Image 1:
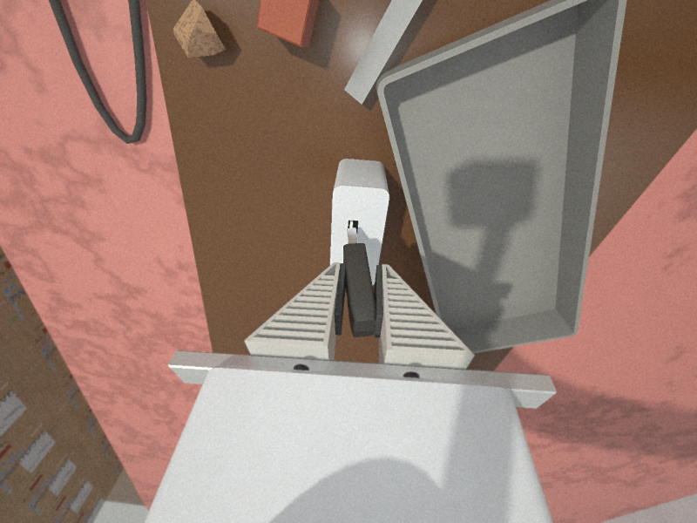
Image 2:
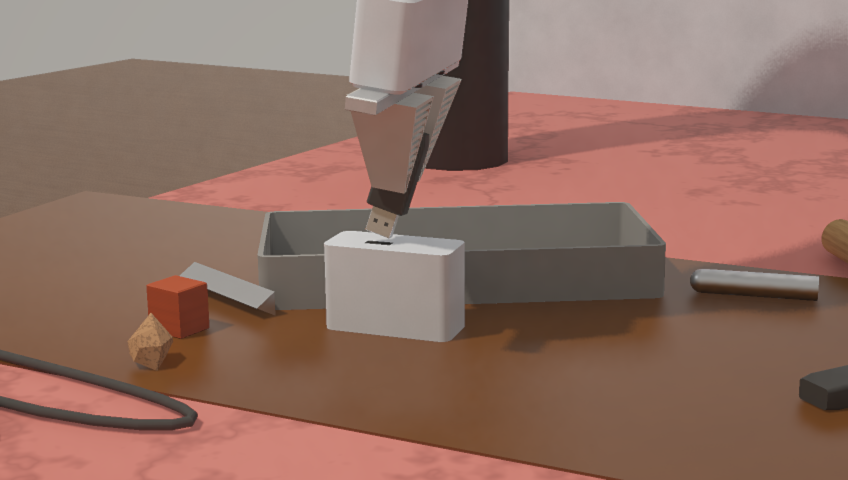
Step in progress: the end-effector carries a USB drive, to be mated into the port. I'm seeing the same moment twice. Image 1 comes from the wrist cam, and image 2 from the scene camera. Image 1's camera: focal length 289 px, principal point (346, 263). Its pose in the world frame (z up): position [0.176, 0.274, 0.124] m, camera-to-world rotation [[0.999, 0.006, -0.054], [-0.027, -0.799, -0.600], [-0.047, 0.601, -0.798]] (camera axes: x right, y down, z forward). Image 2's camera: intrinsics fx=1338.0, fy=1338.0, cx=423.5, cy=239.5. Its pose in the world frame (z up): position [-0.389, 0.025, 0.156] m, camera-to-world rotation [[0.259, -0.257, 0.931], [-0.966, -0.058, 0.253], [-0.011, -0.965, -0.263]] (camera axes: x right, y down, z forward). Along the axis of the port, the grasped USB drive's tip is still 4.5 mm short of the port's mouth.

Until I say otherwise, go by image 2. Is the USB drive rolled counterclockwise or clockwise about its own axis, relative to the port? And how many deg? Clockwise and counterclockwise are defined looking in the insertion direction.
counterclockwise, 3 deg

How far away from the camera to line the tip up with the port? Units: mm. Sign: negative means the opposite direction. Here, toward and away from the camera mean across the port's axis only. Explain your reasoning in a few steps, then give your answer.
Image 2: tip at (378, 233), port at (378, 242)
Image 1: tip at (350, 236), port at (352, 231)
Let g be the gap along the axis, d the offset away from image 2's camera, and s the offset to the right in image 2
s ≈ 0.0 mm
In image 2 it looks 4.2 mm out along the axis: 0.96 g + 0.26 d = 4.2
In image 1 it looks -0.7 mm across the axis (right is positive): 0.93 d + 0.36 s = -0.7
Solving: g = 4.6 mm, d = -0.8 mm
So: +0.8

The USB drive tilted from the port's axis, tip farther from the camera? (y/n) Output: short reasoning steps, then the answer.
If it were straight, the USB drive would be seen about 75° from end-on
It's seen about 78° from end-on
Its rear end leans 78 - 75 = 3° farther from the camera, so its tip points closer to the camera
So: no

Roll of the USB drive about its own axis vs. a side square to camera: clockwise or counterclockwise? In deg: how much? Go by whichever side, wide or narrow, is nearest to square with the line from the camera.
clockwise, 15 deg

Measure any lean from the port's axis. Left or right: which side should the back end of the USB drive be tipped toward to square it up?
Left

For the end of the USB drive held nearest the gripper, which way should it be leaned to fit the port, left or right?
left
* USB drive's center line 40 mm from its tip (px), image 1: (361, 307)
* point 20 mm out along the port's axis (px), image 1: (351, 253)
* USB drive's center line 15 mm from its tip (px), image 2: (388, 202)
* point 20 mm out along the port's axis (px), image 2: (377, 200)
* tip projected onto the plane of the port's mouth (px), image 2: (378, 243)
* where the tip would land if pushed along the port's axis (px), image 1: (351, 231)

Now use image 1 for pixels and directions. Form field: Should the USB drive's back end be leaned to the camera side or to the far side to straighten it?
The back end should be leaned 17° to the camera side.

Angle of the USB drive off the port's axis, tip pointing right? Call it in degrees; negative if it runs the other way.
-9
